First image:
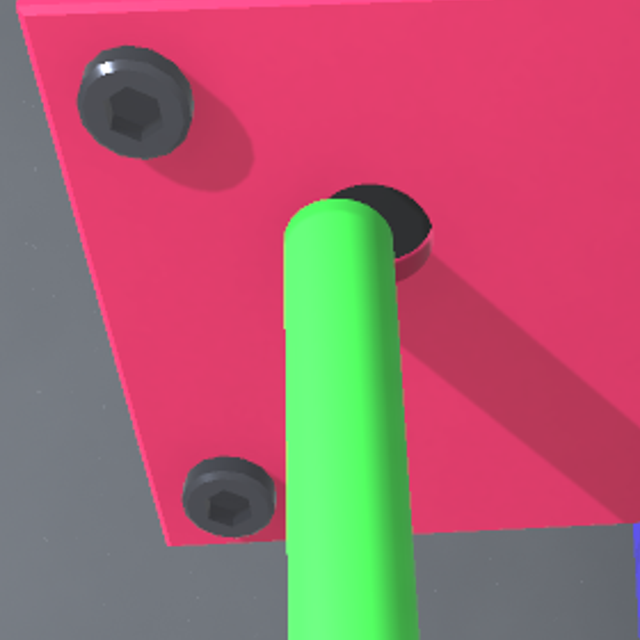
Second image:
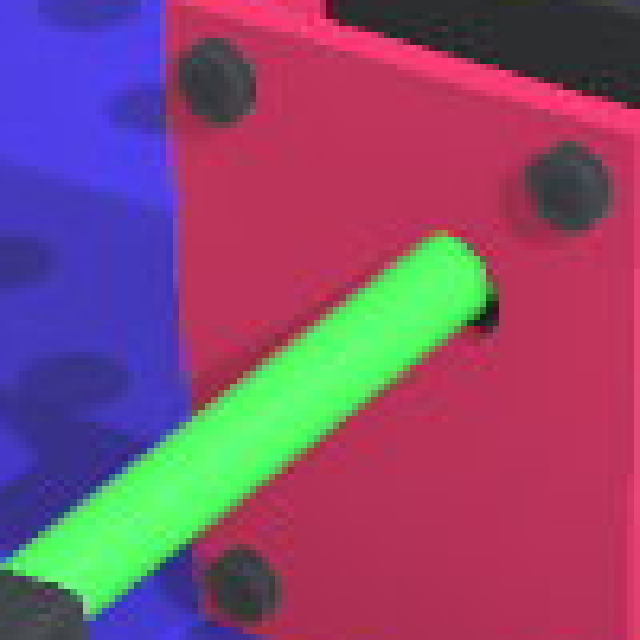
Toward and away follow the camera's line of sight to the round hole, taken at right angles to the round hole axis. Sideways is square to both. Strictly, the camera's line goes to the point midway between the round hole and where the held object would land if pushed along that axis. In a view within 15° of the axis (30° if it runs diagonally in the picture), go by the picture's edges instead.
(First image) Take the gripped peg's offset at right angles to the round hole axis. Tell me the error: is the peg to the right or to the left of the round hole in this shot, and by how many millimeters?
To the left, 2.1 millimeters
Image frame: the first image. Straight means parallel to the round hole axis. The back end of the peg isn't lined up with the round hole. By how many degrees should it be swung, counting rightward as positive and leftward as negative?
-4°
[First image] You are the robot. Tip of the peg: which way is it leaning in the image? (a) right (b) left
b
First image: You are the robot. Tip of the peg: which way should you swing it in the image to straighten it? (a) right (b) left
a
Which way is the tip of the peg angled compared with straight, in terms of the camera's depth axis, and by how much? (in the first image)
Toward the camera, 4°
